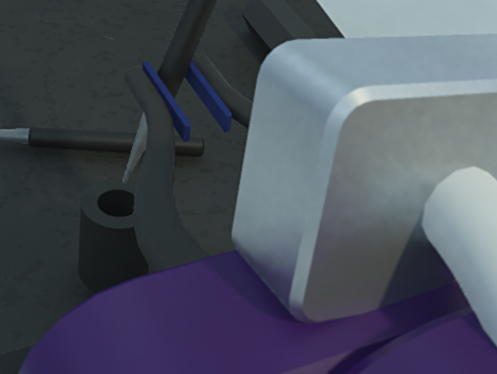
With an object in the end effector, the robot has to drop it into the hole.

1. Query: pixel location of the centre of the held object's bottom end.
(124, 181)
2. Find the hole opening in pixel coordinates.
(118, 203)
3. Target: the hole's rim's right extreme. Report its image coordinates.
(139, 204)
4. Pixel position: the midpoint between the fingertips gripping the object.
(164, 65)
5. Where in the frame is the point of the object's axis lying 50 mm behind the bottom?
(187, 36)
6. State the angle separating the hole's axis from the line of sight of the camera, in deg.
50°
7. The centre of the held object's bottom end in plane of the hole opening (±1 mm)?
No
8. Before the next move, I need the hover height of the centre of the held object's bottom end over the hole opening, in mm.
6.3 mm
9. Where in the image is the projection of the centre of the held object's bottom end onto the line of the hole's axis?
(119, 186)
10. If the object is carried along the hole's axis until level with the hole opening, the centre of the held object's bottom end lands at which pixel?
(122, 197)
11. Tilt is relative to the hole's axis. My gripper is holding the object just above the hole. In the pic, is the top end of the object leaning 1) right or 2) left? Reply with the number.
1
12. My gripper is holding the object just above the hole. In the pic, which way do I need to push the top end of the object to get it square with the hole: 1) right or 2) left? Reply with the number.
2
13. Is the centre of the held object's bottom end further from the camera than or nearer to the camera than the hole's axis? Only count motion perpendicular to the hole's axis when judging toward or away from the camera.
Further
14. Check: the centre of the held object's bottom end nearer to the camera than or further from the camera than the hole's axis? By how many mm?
Further, 2.5 mm
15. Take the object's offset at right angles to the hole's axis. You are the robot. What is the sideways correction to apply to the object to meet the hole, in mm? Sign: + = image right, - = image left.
-1.2 mm
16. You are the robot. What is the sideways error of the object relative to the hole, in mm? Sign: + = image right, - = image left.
+1.2 mm
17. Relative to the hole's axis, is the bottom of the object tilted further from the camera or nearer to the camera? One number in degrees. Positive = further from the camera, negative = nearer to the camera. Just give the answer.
-7
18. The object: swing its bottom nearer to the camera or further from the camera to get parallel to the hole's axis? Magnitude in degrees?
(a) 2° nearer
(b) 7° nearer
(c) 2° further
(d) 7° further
d
